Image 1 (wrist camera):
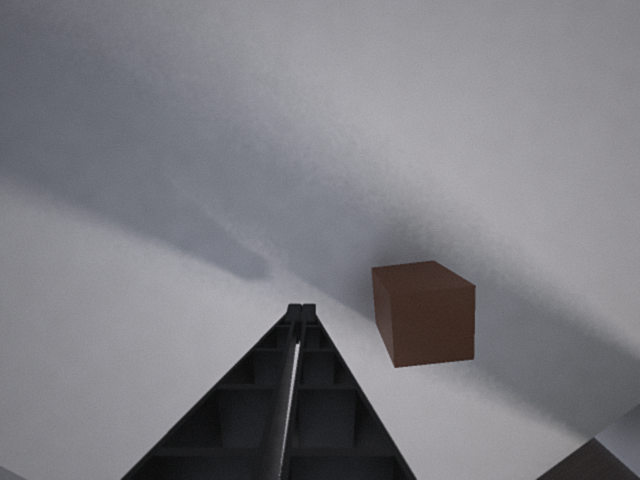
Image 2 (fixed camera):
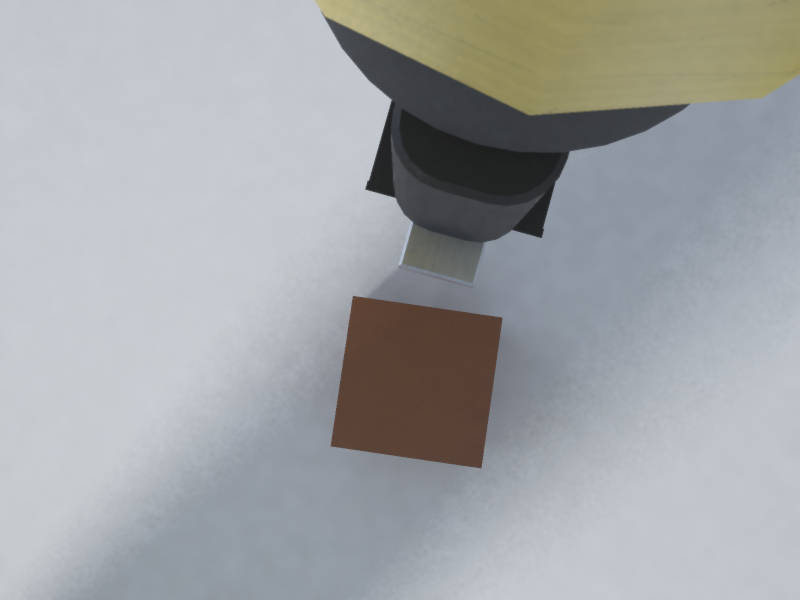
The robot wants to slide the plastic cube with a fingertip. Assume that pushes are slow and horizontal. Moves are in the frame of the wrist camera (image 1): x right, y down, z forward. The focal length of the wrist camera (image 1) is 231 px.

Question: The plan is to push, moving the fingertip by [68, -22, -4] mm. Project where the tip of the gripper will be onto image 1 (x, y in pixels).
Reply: [415, 280]

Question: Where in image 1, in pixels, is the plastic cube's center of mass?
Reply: [416, 308]

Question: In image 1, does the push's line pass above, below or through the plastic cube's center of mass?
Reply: Above it

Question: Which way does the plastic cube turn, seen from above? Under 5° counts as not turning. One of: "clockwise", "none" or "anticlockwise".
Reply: clockwise

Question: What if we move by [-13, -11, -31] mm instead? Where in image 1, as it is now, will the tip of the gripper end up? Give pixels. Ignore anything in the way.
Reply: [269, 310]

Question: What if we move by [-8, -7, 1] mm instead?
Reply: [289, 301]

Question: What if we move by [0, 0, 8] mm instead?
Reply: [303, 309]

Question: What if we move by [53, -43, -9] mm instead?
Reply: [392, 244]
